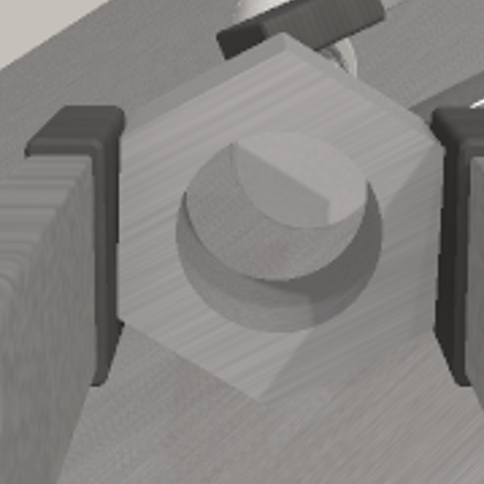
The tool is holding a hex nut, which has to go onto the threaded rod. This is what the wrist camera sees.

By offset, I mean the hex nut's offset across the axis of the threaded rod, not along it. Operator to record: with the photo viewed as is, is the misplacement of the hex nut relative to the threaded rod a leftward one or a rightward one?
Leftward

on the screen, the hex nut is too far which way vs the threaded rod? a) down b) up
a

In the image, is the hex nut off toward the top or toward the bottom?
Bottom
